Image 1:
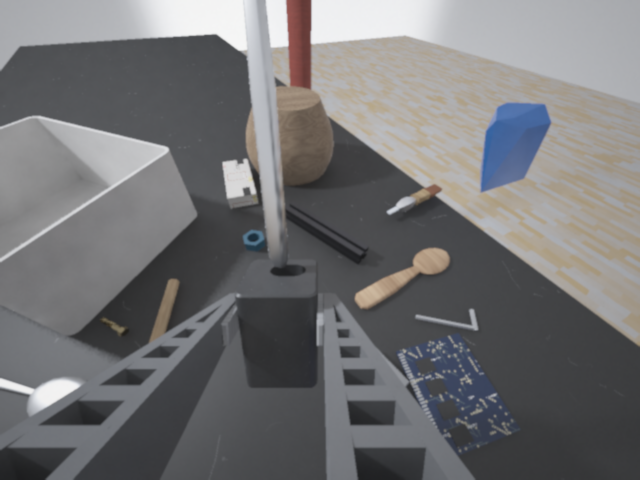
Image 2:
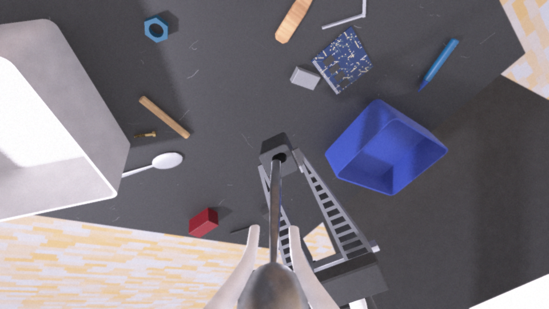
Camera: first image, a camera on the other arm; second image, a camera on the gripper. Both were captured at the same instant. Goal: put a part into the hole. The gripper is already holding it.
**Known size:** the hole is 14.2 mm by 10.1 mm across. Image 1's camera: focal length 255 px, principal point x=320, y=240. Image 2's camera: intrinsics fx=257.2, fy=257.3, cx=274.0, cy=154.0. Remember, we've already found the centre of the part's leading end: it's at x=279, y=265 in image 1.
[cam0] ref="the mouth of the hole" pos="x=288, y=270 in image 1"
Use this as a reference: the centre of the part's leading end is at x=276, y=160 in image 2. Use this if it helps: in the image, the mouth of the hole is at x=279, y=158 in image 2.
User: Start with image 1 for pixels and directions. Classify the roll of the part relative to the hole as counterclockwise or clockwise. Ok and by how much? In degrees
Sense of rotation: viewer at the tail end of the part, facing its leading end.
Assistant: 24.9° clockwise
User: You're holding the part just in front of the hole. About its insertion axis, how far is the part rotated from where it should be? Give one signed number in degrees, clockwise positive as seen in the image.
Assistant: +24.9°
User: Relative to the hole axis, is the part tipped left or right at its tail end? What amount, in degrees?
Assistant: 1.6° left
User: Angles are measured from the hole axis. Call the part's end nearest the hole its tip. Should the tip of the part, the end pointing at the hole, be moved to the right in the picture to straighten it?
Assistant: No
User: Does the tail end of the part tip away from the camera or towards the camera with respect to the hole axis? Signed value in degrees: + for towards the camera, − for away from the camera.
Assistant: 1.3
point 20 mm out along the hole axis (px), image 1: x=285, y=222
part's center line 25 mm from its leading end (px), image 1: x=273, y=204
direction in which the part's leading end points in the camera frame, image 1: [0.02, 0.92, 0.38]
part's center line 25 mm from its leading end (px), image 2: x=275, y=172
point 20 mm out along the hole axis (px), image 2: x=279, y=167
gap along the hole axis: 1.9 mm
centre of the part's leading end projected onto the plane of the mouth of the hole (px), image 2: x=276, y=160
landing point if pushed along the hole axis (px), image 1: x=280, y=270
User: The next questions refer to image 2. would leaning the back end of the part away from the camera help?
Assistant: no
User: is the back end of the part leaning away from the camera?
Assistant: yes
